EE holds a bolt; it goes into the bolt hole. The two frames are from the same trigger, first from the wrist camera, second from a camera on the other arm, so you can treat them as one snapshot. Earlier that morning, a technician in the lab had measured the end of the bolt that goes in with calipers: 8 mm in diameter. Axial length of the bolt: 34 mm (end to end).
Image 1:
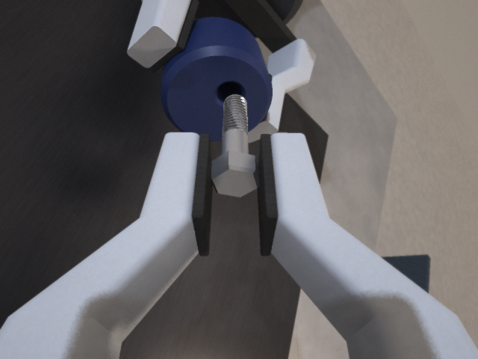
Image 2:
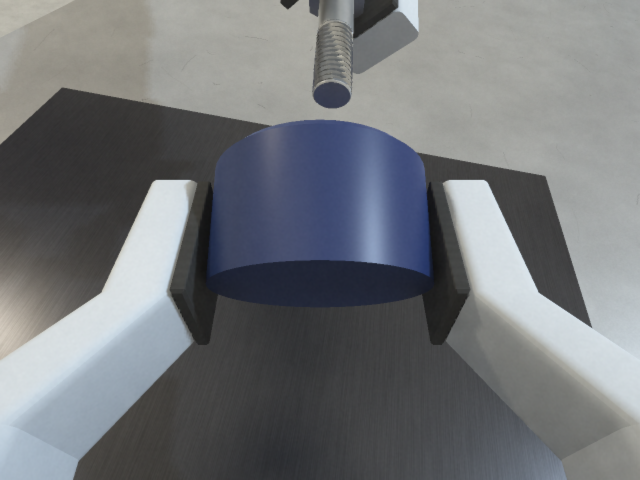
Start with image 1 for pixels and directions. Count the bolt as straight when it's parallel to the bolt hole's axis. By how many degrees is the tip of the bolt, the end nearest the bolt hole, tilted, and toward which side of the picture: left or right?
7° to the right
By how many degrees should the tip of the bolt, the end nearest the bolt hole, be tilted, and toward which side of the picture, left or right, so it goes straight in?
7° to the left
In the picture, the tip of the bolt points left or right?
right
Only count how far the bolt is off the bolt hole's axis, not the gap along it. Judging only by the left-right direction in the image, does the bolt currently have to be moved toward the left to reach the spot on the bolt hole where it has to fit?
Yes
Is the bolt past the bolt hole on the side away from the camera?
No
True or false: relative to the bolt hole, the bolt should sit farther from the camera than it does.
True
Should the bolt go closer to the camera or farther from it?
Farther
